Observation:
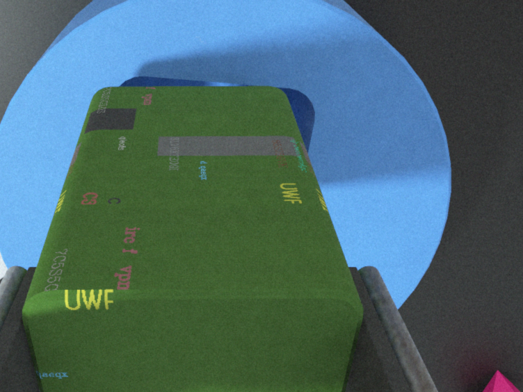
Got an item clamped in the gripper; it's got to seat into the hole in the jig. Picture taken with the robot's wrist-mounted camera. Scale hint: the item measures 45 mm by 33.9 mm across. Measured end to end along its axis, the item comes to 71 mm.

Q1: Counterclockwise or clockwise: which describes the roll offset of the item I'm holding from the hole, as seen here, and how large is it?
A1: Counterclockwise, 5°.
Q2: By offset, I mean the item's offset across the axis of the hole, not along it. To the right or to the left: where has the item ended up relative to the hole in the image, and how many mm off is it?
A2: To the left, 5 mm
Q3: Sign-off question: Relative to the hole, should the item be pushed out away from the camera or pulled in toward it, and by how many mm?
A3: Out away from the camera, 6 mm
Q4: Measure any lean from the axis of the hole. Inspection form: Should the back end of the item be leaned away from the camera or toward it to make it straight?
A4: The back end should be leaned 3° toward the camera.
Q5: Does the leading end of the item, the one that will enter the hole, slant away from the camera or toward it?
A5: toward
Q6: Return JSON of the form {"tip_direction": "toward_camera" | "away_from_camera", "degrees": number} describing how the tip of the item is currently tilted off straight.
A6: {"tip_direction": "toward_camera", "degrees": 3}
